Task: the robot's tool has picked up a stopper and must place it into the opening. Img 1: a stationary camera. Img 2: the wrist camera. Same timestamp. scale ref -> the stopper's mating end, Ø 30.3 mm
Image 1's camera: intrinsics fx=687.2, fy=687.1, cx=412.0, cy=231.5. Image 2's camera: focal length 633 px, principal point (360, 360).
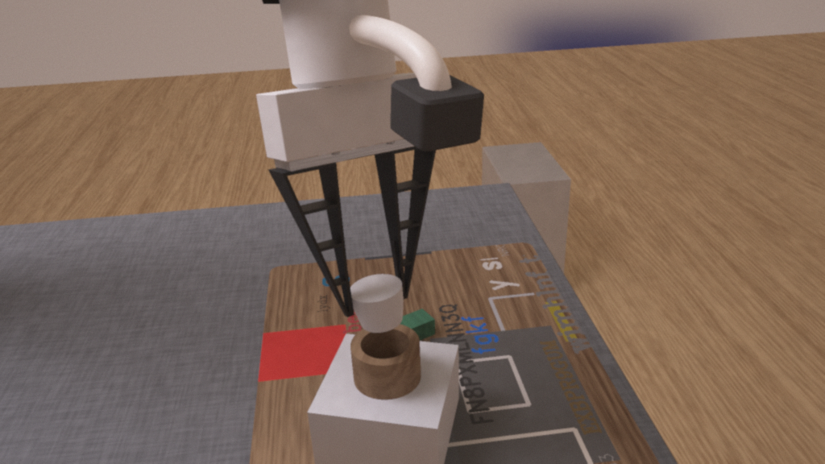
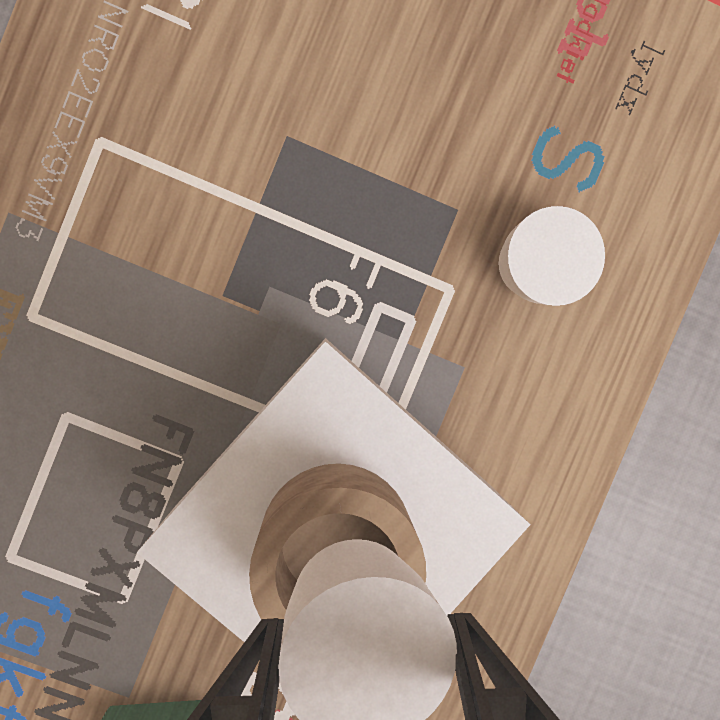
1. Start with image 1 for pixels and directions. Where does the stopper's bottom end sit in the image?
(381, 320)
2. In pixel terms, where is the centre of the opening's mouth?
(385, 343)
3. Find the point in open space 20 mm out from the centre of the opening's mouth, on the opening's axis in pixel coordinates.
(383, 317)
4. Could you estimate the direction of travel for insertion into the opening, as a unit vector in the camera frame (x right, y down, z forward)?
[0.04, 0.88, 0.47]
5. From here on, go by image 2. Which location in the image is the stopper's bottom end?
(353, 595)
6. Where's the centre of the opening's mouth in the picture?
(338, 575)
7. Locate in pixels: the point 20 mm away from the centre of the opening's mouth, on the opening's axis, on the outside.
(340, 611)
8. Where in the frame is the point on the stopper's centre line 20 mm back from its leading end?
(366, 650)
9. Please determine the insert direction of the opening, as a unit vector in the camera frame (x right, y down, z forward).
[-0.05, -0.06, 1.00]
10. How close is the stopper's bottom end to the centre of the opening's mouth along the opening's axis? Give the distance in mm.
20.9 mm
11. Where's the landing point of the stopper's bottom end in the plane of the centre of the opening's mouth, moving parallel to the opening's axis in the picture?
(350, 559)
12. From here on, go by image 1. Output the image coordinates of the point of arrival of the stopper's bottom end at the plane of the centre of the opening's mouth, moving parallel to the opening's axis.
(383, 347)
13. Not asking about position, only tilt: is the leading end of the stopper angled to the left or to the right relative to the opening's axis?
right
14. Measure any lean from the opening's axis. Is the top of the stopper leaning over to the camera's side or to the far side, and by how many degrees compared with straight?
To the far side, 2 degrees.
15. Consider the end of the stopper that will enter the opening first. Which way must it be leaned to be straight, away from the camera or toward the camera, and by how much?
Away from the camera, 2°
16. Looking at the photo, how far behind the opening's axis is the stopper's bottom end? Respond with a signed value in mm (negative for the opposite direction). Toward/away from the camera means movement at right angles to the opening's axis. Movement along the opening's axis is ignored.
-4.7
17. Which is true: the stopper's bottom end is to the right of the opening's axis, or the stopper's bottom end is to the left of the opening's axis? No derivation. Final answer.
left
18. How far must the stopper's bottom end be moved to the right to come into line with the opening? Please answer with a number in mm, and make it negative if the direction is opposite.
1.0
